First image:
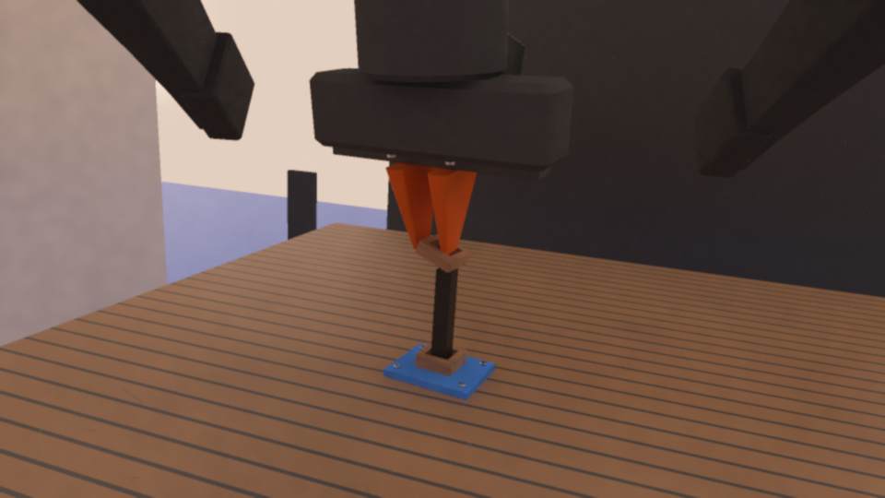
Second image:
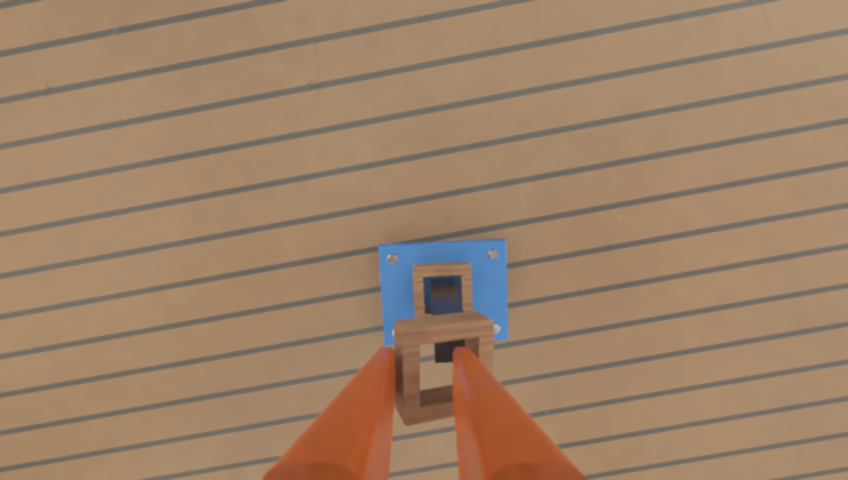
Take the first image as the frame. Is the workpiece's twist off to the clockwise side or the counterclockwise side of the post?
clockwise
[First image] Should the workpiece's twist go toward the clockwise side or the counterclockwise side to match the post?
counterclockwise
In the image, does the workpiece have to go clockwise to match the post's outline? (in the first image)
No.
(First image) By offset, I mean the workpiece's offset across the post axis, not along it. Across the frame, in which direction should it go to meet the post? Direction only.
right
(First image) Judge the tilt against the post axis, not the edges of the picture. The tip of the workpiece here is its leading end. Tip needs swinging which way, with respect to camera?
Toward the camera.
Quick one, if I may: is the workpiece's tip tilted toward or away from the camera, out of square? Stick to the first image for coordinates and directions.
Away
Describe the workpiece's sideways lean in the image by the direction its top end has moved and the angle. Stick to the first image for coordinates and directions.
Right, 18°
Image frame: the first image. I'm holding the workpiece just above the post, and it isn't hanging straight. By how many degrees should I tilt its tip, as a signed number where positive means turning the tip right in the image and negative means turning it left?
18°
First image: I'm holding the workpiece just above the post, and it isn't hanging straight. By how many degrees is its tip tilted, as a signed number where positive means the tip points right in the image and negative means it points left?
-18°
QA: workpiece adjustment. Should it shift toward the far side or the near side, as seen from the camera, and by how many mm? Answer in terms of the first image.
Near side, 0.7 mm
